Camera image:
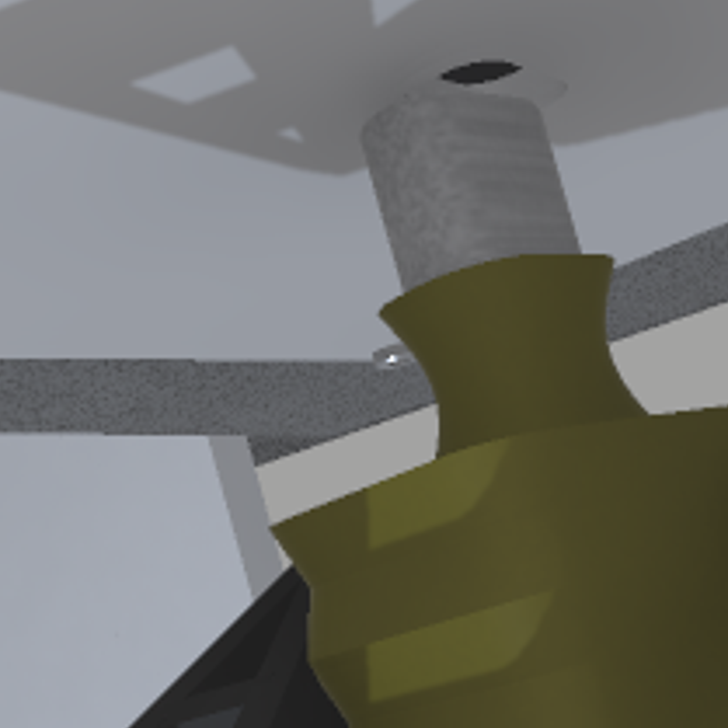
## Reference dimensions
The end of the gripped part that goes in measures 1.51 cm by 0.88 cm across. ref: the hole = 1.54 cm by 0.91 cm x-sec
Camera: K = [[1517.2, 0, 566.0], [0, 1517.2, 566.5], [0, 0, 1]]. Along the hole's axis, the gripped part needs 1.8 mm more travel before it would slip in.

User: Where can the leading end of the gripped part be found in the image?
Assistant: (450,117)
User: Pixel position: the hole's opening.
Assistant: (486,96)
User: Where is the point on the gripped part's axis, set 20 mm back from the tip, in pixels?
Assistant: (523,374)
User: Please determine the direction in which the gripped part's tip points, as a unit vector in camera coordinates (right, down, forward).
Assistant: [-0.27, -0.96, 0.03]
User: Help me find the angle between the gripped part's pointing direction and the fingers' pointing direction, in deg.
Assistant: 57
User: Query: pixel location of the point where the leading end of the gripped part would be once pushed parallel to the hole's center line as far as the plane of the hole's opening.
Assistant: (443,94)
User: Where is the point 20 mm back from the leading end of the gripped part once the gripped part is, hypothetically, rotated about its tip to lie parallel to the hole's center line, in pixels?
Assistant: (523,374)
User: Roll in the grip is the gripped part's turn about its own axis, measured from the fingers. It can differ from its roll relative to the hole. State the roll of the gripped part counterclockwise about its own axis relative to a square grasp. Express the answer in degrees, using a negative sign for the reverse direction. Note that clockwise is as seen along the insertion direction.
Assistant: 30
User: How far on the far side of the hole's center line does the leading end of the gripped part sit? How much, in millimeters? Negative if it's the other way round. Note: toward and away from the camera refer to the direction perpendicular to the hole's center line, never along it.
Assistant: -3.0
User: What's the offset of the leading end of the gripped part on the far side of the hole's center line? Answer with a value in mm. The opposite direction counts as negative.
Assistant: -3.0
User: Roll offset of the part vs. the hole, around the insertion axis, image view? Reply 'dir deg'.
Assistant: ccw 10
